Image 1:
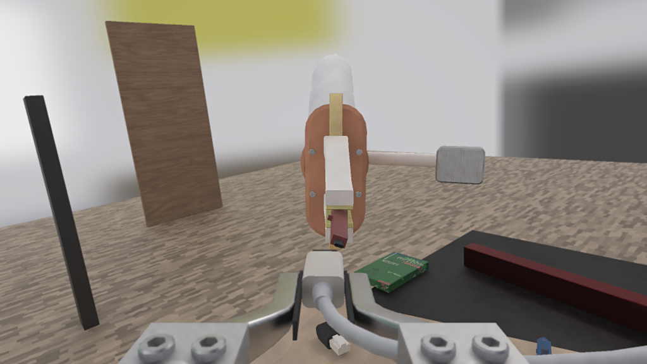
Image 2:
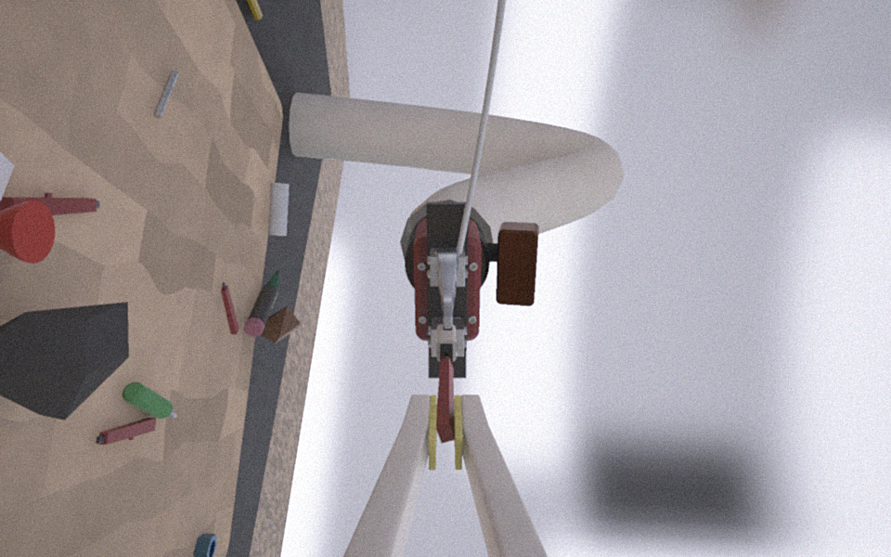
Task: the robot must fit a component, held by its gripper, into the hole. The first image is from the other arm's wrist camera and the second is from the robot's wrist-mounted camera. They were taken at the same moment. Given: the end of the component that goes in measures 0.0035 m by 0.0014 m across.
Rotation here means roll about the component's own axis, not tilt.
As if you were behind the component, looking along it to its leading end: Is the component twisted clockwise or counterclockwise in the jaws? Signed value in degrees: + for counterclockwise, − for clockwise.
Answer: +18
